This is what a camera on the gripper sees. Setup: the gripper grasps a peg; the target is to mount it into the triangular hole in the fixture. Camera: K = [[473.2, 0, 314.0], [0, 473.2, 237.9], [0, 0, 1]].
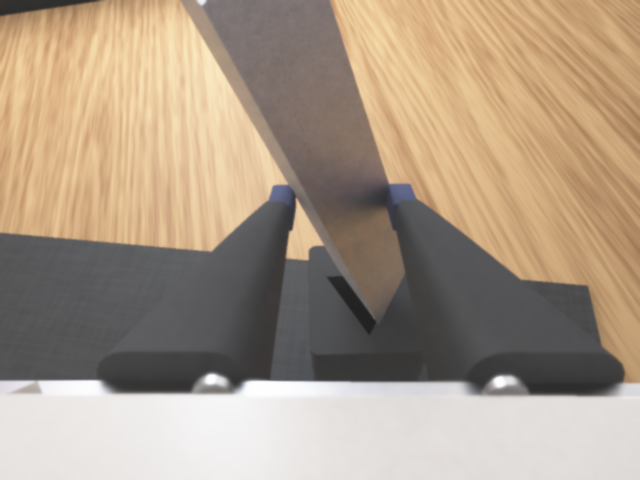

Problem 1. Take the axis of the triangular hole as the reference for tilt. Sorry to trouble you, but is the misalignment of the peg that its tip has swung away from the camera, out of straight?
Yes
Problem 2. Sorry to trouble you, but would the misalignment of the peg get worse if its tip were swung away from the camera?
Yes
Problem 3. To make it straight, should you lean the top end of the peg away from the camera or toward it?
away
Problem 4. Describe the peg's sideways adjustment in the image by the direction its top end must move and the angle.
Right, 16°
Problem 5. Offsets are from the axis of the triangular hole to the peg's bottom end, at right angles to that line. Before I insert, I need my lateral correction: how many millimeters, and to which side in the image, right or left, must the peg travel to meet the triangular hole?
3.3 mm, left
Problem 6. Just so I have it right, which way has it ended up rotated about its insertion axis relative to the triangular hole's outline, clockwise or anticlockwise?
Clockwise
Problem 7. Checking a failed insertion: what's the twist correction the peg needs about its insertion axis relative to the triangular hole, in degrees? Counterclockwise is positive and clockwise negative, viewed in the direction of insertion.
2°
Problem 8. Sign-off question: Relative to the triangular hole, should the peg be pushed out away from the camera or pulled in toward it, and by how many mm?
In toward the camera, 2.0 mm
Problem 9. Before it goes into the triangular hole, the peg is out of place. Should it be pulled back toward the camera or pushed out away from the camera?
Pulled back
